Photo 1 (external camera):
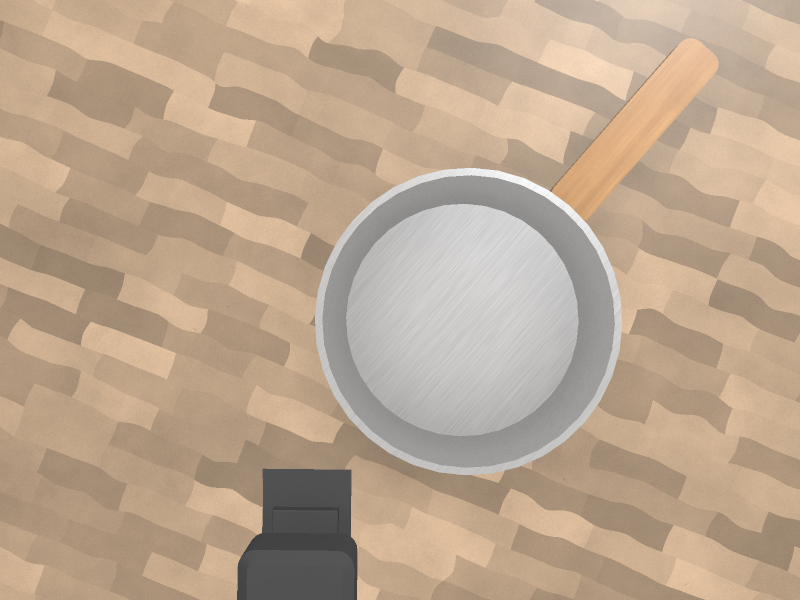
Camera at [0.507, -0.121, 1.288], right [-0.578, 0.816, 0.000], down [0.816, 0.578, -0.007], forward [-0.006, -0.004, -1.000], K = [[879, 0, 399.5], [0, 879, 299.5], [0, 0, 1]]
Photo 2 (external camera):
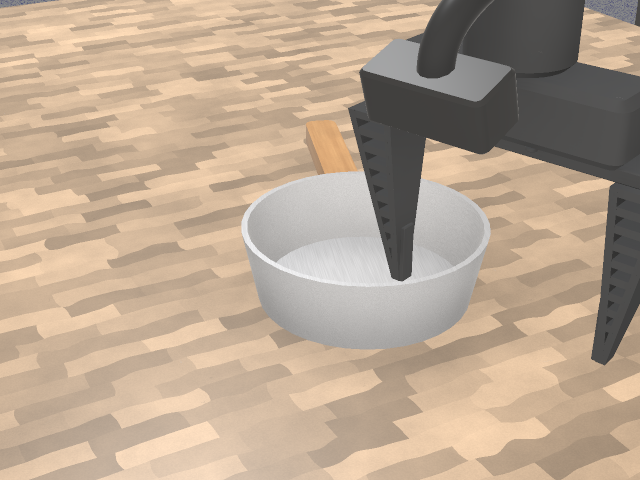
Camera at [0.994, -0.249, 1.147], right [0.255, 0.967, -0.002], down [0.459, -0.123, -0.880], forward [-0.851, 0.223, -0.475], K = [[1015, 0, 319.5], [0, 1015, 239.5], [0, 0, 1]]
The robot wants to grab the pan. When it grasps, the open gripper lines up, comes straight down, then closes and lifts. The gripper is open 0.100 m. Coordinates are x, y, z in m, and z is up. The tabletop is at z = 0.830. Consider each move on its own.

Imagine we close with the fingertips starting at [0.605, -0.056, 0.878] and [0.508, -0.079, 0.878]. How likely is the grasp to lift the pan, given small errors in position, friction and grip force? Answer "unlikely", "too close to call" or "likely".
unlikely

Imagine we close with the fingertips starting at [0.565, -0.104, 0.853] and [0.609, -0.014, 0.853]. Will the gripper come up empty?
Yes.
